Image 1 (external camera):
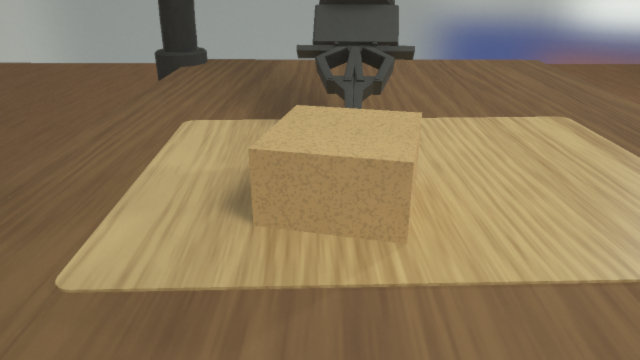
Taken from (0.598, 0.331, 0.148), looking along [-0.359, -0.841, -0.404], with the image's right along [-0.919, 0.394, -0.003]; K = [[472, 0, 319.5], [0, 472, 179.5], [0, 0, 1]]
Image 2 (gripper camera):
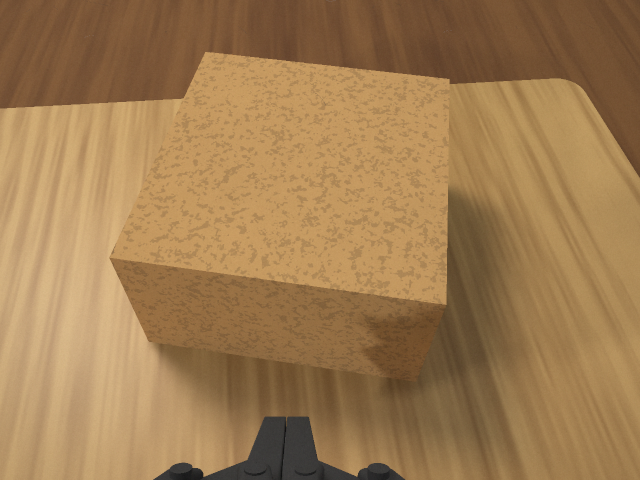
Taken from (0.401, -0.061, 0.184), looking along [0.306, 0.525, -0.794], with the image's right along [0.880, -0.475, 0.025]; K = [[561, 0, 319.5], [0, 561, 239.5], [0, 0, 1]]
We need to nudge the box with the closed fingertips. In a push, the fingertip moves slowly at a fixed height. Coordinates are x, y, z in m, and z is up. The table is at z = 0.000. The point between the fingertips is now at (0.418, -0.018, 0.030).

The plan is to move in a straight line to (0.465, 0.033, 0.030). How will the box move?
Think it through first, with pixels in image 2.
The push goes from (286, 453) to (341, 252).
In image 2, it goes mostly up.
The center of mass is at (303, 206). Projected to the push's height, it's at (303, 199).
The push's line passes right of the center of mass.
Pushing up, right of the center of mass, turns it counterclockwise.
Answer: It slides, and turns counterclockwise by about 15° (seen from above).
